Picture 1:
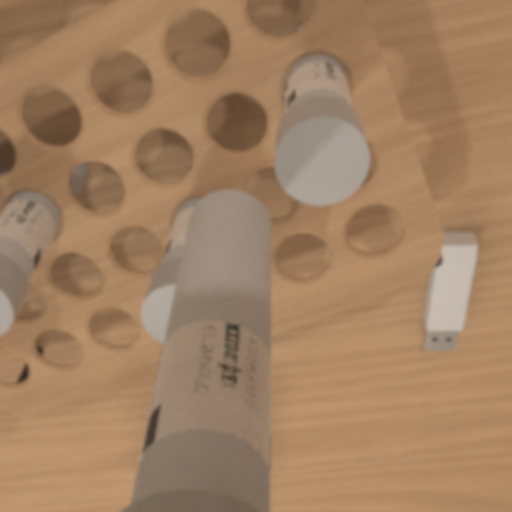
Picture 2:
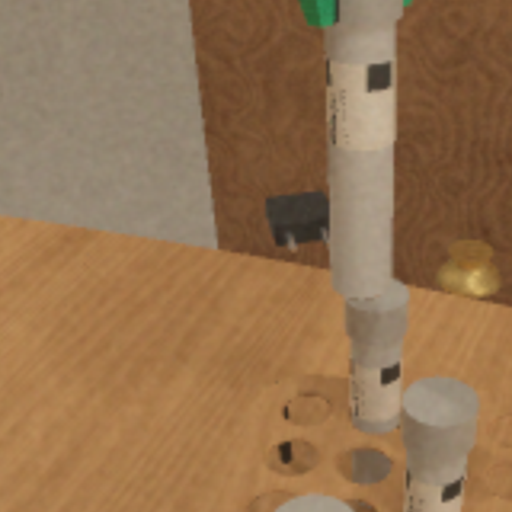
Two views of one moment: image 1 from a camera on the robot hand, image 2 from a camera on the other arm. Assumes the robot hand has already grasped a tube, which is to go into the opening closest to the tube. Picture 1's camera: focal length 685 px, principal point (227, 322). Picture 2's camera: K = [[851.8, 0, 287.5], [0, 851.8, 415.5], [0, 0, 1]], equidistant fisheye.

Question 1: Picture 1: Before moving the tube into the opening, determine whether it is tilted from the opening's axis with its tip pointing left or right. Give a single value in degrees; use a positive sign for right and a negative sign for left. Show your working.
Tip at (230, 225)
50 mm back along its center line: (213, 390)
If it were straight, that would be at (204, 389)
The difference has a component of 9.0 px right
At about 6.85 px/mm, that's 9.0 / 6.85 = 1.3 mm
Its tail end leans asin(1.3 / 50) = 1° that way, so its tip points left
Answer: -1
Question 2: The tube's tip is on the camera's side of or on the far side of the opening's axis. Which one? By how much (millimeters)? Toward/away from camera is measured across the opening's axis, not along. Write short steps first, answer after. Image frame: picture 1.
Picture 1: tip at (230, 225), opening at (236, 124)
Picture 2: tip at (360, 285), opening at (364, 463)
Let g be the gap along the axis, d the offset away from picture 1's camera, and s the offset to the right in picture 1
s ≈ 2.5 mm
In picture 1 it looks 19.6 mm out along the axis: 0.35 g + 0.94 d - 0.02 s = 19.6
In picture 2 it looks 49.4 mm out along the axis: 0.71 g - 0.49 d + 0.5 s = 49.4
Solving: g = 65.4 mm, d = -3.5 mm
Answer: camera's side, 3.5 mm
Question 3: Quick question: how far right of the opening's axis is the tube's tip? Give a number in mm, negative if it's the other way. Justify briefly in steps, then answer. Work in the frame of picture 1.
Tip at (230, 225), opening at (236, 124)
Gap along the axis ≈ 64.9 mm
Pushed straight in, it lands at (247, 114)
Its miss has a component of 9.0 px right
Scale that way ≈ 3.55 px/mm
Offset = 9.0 / 3.55 = 2.5 mm
Answer: 2.5
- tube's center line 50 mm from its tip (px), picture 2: (361, 116)
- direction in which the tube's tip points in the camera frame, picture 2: [0.04, 0.76, 0.64]
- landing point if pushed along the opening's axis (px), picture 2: (362, 453)
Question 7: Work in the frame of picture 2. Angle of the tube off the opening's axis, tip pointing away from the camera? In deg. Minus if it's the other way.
-1
